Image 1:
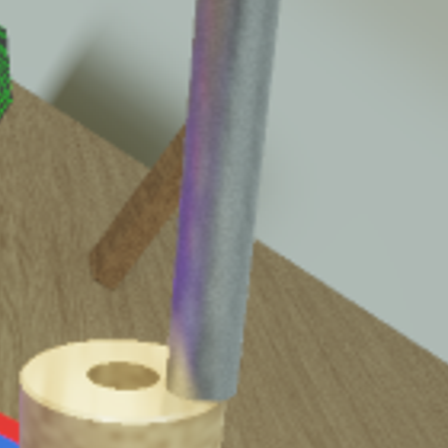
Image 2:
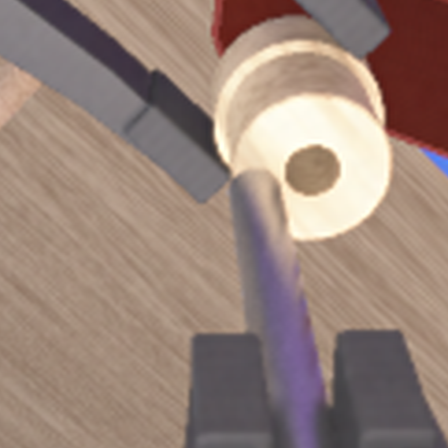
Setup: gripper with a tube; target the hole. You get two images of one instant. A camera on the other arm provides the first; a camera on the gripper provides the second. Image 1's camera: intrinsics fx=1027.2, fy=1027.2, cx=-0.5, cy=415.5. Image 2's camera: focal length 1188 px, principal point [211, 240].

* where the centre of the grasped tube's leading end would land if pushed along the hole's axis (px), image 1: [200, 388]
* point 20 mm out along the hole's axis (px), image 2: [334, 247]
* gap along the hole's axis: 0 mm
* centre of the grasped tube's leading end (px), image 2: [254, 191]
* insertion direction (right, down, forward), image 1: [-0.01, 0.91, 0.42]
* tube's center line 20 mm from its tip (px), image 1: [221, 175]
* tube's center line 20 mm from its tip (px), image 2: [268, 270]
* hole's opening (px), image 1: [122, 375]
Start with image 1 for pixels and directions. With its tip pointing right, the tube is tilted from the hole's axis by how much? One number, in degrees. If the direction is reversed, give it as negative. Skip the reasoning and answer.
0
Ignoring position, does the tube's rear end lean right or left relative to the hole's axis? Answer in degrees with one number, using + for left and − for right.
0
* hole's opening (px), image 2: [312, 170]
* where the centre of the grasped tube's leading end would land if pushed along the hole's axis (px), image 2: [254, 191]
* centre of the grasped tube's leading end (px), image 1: [200, 387]
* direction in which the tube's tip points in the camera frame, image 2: [-0.04, -0.48, 0.88]
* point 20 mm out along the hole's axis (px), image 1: [135, 169]
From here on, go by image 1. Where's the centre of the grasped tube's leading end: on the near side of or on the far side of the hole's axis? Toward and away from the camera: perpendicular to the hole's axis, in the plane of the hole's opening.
near side
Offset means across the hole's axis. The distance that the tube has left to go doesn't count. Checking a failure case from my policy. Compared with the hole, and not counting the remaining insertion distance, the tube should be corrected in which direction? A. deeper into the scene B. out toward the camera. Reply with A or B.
A
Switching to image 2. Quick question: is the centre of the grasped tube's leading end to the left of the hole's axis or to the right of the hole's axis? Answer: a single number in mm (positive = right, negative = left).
-8
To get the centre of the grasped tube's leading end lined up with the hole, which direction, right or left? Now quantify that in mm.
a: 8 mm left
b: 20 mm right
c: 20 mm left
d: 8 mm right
d
